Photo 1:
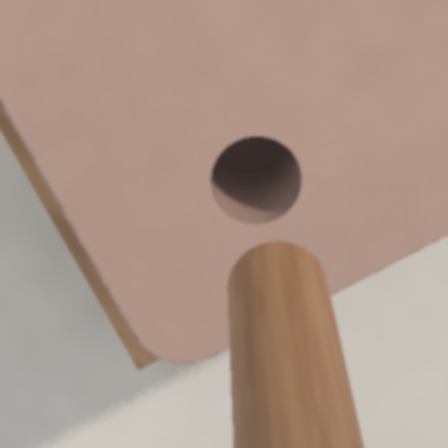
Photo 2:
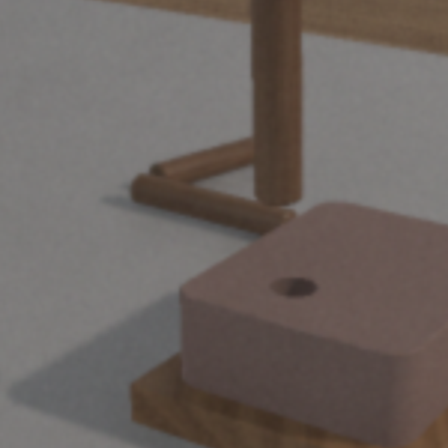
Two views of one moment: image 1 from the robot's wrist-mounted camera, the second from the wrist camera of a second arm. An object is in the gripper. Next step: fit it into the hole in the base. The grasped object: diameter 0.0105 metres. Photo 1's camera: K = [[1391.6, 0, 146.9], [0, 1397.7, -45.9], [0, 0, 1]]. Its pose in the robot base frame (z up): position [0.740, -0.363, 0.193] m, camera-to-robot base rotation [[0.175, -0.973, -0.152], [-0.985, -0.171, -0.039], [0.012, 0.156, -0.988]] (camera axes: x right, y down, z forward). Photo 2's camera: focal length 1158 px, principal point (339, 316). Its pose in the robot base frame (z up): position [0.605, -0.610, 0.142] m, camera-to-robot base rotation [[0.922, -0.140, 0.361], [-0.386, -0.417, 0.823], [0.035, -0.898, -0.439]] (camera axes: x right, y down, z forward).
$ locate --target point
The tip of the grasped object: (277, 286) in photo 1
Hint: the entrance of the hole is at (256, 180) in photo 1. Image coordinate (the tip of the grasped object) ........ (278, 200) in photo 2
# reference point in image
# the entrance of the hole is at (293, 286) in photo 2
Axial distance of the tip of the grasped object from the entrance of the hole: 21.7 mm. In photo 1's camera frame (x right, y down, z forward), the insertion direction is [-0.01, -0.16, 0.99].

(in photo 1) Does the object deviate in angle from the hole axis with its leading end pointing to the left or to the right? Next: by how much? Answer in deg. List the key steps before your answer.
Leading end at (277, 286)
30 mm back along its center line: (295, 426)
If it were straight, that would be at (314, 426)
The difference has a component of 18.6 px to the left
At about 11.93 px/mm, that's 18.6 / 11.93 = 1.6 mm
Its back end leans asin(1.6 / 30) = 3° that way, so its leading end points to the right
Answer: 3° right
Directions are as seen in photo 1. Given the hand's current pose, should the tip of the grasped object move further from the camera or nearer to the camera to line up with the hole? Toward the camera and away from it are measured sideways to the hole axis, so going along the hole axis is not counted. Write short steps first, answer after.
Photo 1: leading end at (277, 286), hole at (256, 180)
Photo 2: leading end at (278, 200), hole at (293, 286)
Let g be the gap along the axis, d the offset away from photo 1's camera, and s the offset to the right in photo 1
s ≈ -0.9 mm
In photo 1 it looks 11.1 mm out along the axis: 0.32 g + 0.95 d + 0.01 s = 11.1
In photo 2 it looks 18.7 mm out along the axis: 0.91 g - 0.3 d - 0.29 s = 18.7
Solving: g = 21.7 mm, d = 4.4 mm
Answer: Nearer
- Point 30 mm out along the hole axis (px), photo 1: (283, 276)
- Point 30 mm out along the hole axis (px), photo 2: (296, 160)
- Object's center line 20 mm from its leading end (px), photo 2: (277, 108)
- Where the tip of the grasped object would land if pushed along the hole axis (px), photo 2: (277, 291)
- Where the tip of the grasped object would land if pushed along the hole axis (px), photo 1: (258, 215)
